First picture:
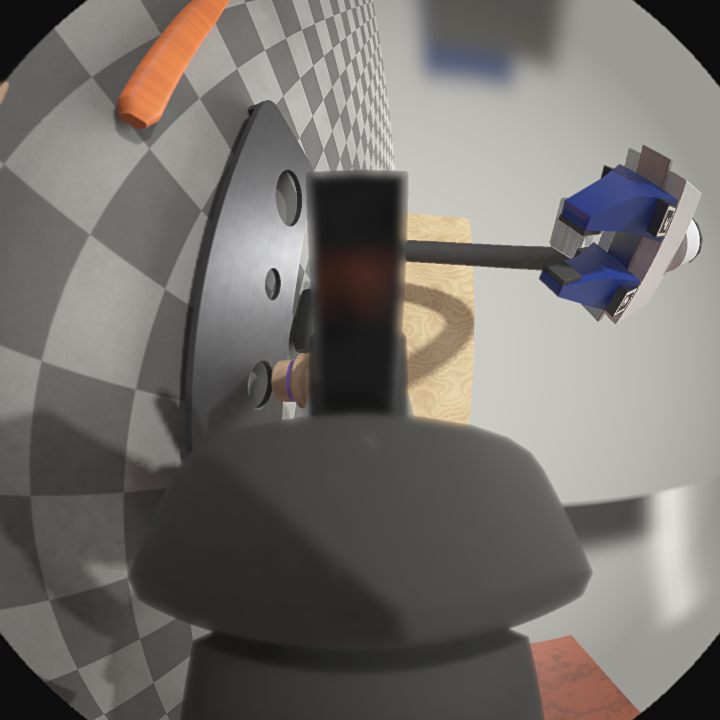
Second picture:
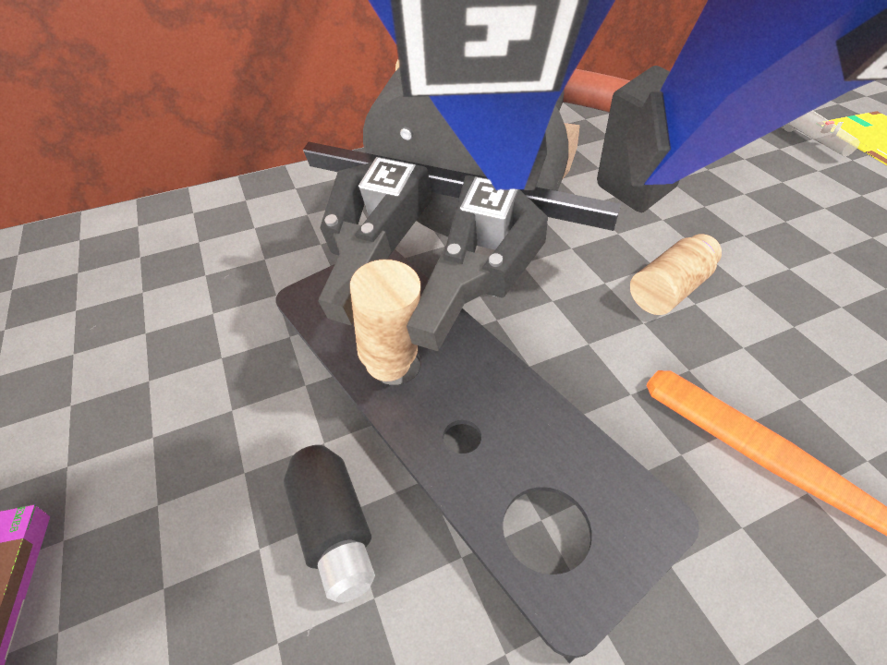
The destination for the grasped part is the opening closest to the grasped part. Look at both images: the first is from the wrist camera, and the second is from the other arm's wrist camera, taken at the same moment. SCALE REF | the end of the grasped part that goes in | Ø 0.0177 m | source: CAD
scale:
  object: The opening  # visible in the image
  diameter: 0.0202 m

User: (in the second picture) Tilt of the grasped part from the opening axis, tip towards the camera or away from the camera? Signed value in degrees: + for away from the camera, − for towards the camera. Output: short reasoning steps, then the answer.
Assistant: If it were straight, the grasped part would be seen about 40° from end-on
It's seen about 34° from end-on
Its back end leans 40 - 34 = 6° towards the camera, so its tip points away from the camera
Answer: 6
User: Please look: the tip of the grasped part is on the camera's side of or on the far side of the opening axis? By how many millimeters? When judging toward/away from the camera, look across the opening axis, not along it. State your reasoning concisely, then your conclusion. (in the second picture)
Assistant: The second picture: tip at [388, 363], opening at [395, 364]
The first picture: tip at [281, 380], opening at [261, 385]
Let g be the gap along the axis, d the offset away from the second picture's camera, and s the offset to the right in the second picture
s ≈ -3.0 mm
In the second picture it looks 1.0 mm out along the axis: 0.63 g + 0.77 d + 0.01 s = 1.0
In the first picture it looks 8.1 mm out along the axis: 0.87 g - 0.17 d - 0.47 s = 8.1
Solving: g = 6.9 mm, d = -4.3 mm
Answer: Camera's side, 4.3 mm
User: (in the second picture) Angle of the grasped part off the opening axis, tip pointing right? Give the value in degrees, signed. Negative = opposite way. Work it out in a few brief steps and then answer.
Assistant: Tip at [388, 363]
30 mm back along its center line: [386, 315]
If it were straight, that would be at [379, 309]
The difference has a component of 5.7 px right
At about 2.86 px/mm, that's 5.7 / 2.86 = 2.0 mm
Its back end leans asin(2.0 / 30) = 4° that way, so its tip points left
Answer: -4
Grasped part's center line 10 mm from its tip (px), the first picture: [302, 380]
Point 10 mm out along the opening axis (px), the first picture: [282, 388]
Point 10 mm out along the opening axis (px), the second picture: [393, 348]
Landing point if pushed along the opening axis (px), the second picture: [389, 373]
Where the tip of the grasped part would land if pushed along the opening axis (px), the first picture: [267, 378]
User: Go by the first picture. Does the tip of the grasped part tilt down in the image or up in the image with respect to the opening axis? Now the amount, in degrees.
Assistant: Down, 7°
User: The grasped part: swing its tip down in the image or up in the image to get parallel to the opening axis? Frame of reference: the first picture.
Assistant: Up
